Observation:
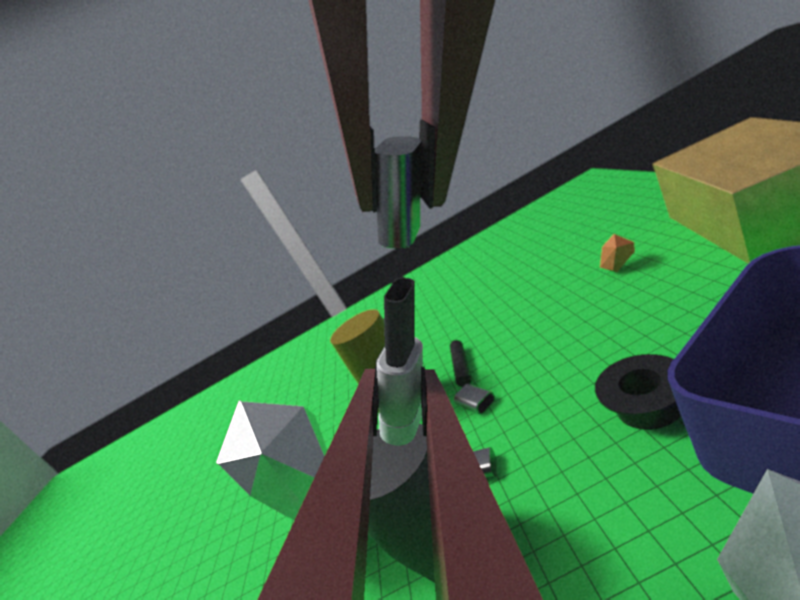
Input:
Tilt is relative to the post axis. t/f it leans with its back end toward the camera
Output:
true
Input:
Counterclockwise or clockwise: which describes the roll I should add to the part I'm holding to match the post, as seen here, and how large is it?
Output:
Clockwise, 4.0°.
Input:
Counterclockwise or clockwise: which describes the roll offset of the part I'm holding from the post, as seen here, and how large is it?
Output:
Counterclockwise, 4.0°.
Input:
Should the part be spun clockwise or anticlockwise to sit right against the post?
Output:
clockwise
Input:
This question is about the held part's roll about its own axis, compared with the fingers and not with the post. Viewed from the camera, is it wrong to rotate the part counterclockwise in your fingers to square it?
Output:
No
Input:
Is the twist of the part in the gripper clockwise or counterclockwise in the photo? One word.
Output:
clockwise
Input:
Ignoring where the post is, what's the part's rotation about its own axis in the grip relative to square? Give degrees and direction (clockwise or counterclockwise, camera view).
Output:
24.0° clockwise
